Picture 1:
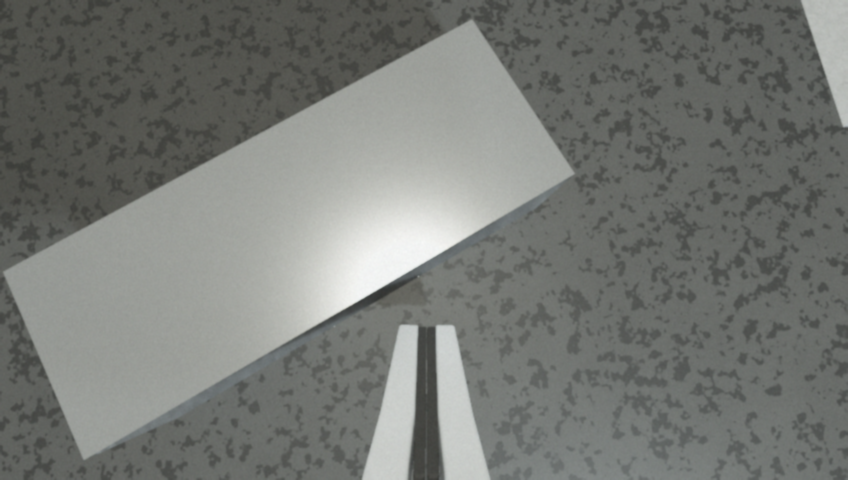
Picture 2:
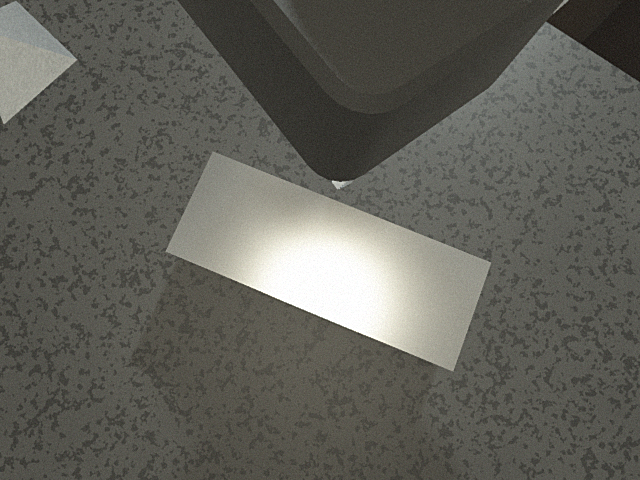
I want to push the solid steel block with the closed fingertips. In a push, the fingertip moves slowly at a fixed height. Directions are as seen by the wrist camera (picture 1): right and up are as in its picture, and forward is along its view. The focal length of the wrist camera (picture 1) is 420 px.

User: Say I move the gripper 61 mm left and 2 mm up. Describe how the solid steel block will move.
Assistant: It slides, and turns clockwise by about 15° (seen from above).

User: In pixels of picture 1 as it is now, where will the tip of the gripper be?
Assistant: [180, 333]

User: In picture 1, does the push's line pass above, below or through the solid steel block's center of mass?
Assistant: Below it

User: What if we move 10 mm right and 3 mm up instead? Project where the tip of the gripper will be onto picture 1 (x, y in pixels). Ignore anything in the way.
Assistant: [466, 329]

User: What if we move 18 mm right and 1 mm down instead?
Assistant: [498, 344]
